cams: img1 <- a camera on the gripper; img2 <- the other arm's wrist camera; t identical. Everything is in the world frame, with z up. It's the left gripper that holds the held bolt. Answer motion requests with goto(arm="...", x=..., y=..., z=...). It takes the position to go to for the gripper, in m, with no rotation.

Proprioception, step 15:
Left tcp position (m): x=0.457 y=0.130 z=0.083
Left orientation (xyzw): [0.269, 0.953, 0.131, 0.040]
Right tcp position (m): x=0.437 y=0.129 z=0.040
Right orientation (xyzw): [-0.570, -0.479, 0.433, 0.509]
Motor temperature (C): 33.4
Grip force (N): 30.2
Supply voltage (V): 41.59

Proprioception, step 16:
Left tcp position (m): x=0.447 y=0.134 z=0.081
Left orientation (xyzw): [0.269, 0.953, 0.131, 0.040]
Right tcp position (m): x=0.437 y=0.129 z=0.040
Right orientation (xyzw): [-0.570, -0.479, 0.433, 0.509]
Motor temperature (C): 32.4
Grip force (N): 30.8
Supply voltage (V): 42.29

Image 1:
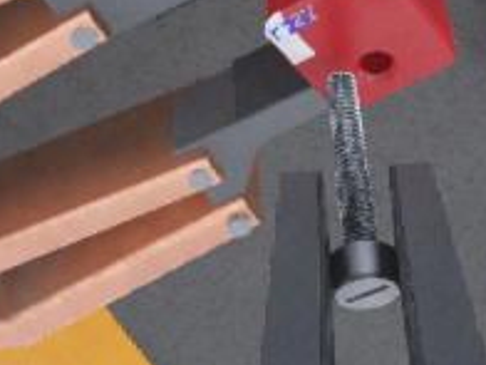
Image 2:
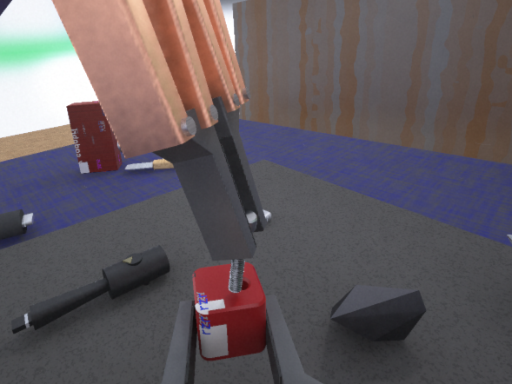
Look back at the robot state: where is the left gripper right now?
x=0.447 y=0.134 z=0.081

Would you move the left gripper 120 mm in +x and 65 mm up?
goto(arm="left", x=0.567, y=0.134, z=0.146)

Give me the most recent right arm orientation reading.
[-0.570, -0.479, 0.433, 0.509]
